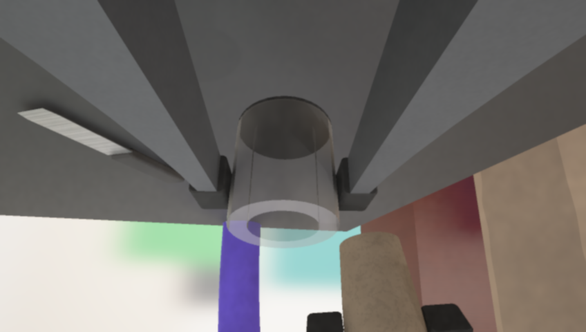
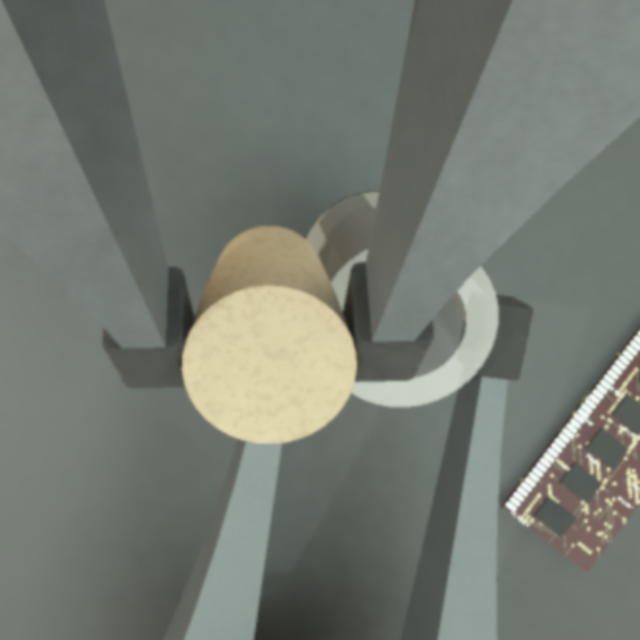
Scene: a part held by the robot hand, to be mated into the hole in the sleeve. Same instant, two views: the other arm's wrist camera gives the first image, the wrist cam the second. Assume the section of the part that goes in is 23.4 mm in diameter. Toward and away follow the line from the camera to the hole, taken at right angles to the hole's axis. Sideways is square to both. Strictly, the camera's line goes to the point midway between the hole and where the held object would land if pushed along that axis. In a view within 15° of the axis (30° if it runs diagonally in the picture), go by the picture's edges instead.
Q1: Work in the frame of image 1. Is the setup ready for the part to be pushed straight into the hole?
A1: Not yet. Tilt the part's back end 2 degrees to the left, pivoting on its tip. Shift the part 0.0284 m to the left and 0.0110 m toward the viewer. Then slide it straight in.
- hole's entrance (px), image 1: [283, 227]
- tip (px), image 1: [368, 244]
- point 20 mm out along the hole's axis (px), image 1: [282, 289]
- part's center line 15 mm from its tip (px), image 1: [376, 288]
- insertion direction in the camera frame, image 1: [0.00, -0.83, 0.55]
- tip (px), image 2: [269, 277]
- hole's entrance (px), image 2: [408, 325]
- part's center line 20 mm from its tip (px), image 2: [269, 316]
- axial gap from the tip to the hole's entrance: 0.0027 m
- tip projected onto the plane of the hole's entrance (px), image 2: [268, 273]
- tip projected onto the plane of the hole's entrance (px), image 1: [367, 236]
